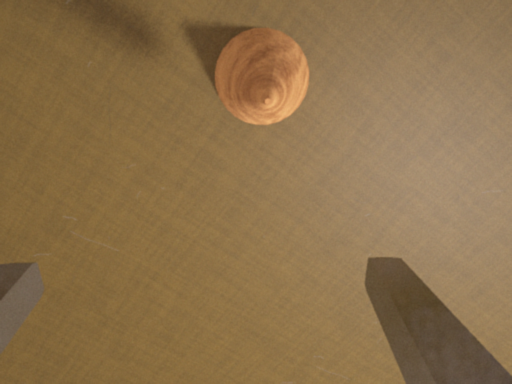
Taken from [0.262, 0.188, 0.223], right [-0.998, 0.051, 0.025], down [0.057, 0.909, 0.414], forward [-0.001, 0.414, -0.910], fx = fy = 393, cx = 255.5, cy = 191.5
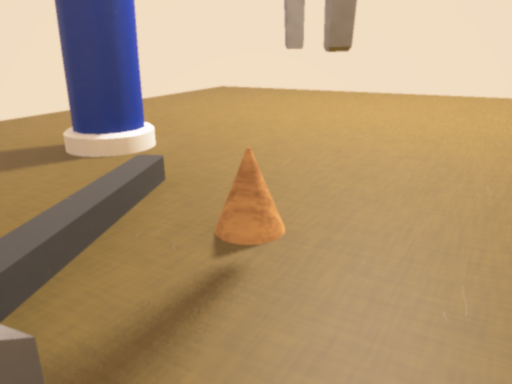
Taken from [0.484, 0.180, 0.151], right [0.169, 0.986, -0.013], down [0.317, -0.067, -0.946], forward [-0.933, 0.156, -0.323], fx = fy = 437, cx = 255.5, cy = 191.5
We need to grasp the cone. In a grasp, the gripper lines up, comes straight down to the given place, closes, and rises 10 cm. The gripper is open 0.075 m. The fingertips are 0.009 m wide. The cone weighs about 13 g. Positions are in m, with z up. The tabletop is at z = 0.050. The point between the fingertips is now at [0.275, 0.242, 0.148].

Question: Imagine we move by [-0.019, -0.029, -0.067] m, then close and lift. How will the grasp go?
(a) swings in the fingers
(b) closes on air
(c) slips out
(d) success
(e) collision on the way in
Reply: d

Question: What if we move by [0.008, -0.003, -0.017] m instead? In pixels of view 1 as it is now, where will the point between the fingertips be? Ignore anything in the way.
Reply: [179, 226]

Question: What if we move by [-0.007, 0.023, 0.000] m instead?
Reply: [243, 344]
